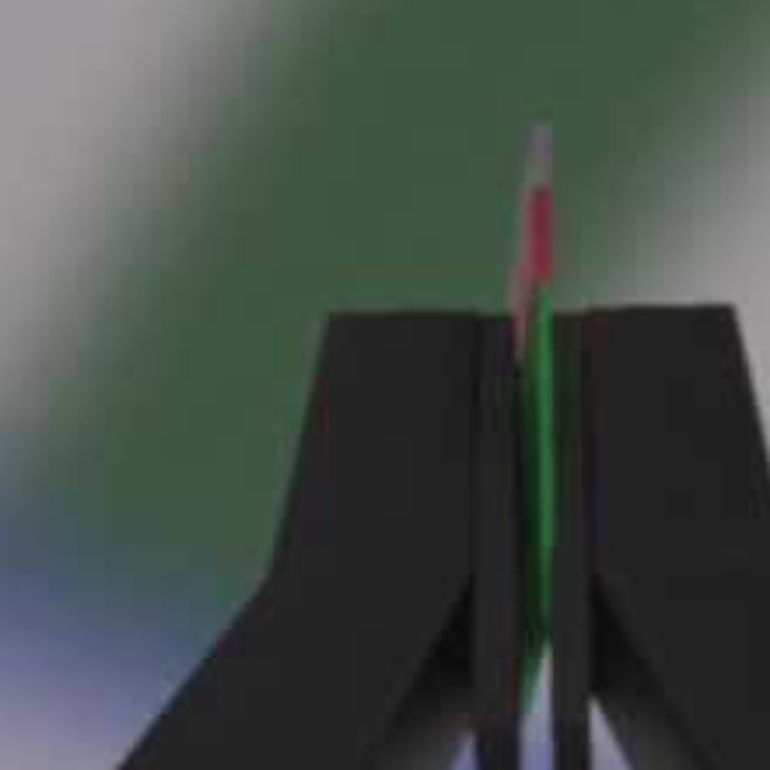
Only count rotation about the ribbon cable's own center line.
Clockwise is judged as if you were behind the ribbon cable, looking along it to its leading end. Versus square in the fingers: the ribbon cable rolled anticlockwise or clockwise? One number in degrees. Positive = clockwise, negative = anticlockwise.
+6
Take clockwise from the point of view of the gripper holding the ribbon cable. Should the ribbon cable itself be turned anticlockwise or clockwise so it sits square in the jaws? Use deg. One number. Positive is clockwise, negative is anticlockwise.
-6
